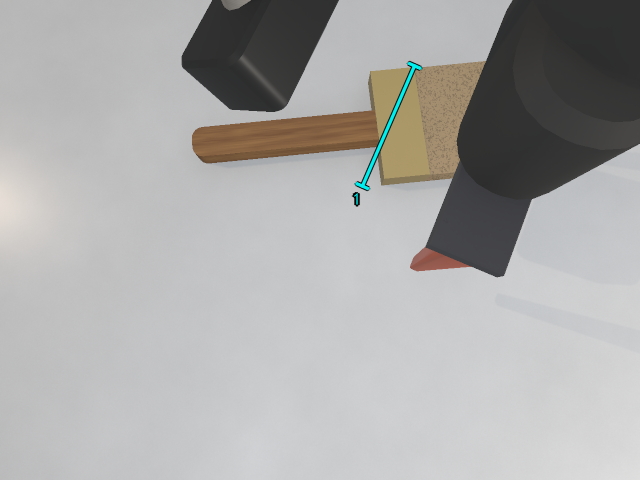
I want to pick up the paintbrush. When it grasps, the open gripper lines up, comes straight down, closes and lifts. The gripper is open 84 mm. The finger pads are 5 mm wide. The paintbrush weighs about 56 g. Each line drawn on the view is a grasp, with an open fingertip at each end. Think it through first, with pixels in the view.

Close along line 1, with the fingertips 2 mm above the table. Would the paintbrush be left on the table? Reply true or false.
Open fingertips: (362, 186) and (414, 65)
Way in: clear.
The fingers overlap it by 11 mm from their tips.
Width at the pads: 56 mm
Once gripped, the pads press on it about 30° from head-on.
Weight: about 56 g
Center of mass: (385, 127), 9 mm horizontally from the middle of where it's gripped
The pads can hold that.
Answer: false
